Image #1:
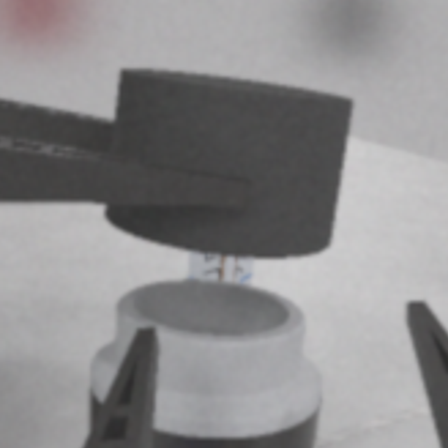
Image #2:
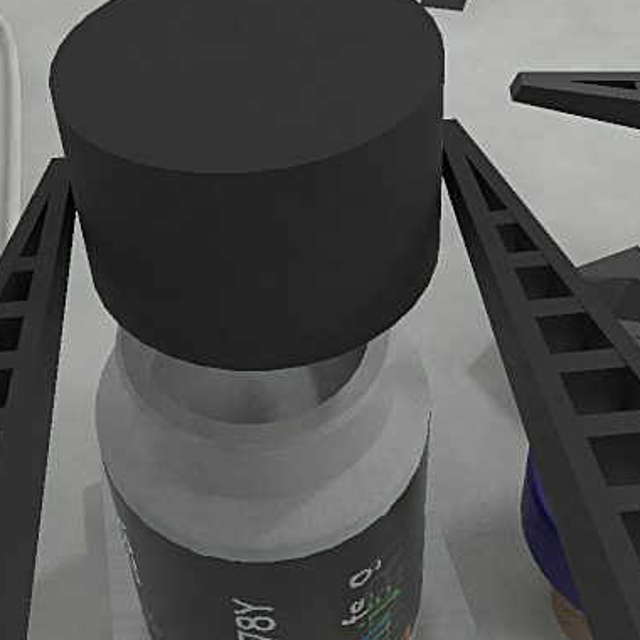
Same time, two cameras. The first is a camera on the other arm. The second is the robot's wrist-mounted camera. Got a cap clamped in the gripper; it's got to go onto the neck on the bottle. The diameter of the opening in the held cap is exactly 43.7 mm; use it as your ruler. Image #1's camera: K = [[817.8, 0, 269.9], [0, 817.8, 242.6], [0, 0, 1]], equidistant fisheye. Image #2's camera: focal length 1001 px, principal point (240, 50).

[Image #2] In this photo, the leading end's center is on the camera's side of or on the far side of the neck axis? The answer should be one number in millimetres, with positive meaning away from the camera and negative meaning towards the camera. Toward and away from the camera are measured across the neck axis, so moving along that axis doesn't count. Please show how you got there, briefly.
Image #2: leading end at (263, 234), neck at (254, 324)
Image #1: leading end at (217, 226), neck at (212, 307)
Let g be the gap along the axis, d the offset away from image #2's camera, and s the offset to the right in image #2
s ≈ 2.6 mm
In image #2 it looks 11.9 mm out along the axis: 0.65 g + 0.76 d - 0.01 s = 11.9
In image #1 it looks 17.0 mm out along the axis: 0.94 g + 0.03 d - 0.33 s = 17.0
Solving: g = 19.0 mm, d = -0.6 mm
=> -0.6
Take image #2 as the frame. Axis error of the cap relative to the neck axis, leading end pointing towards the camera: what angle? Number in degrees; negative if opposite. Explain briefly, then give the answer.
If it were straight, the cap would be seen about 45° from end-on
It's seen about 48° from end-on
Its back end leans 48 - 45 = 3° away from the camera, so its leading end points towards the camera
=> 3
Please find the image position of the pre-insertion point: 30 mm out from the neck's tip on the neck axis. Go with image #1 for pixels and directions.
(223, 172)
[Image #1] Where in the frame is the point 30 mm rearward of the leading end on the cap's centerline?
(236, 84)
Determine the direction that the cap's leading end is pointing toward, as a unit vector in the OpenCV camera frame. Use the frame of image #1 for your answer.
[-0.14, 0.96, 0.23]
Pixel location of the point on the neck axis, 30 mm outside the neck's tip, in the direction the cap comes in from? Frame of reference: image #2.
(238, 174)
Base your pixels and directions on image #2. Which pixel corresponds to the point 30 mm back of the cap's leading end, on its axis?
(245, 52)
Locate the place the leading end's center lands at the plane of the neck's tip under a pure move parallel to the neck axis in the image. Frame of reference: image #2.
(271, 324)
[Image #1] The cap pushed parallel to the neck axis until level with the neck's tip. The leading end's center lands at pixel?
(211, 310)
